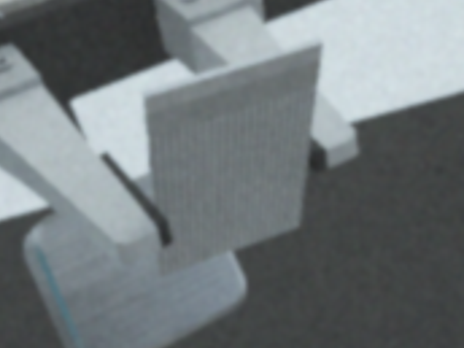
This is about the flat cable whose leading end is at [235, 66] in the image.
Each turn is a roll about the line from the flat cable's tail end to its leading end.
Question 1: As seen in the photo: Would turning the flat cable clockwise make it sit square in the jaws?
no

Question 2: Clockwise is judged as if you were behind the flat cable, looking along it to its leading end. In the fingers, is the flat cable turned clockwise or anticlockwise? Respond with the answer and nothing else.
anticlockwise

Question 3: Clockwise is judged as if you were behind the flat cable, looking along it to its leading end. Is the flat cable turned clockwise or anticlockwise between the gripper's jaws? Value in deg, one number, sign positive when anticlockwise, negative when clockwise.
8

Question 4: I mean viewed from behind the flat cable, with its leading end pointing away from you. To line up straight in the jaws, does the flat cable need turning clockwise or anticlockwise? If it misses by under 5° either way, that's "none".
clockwise
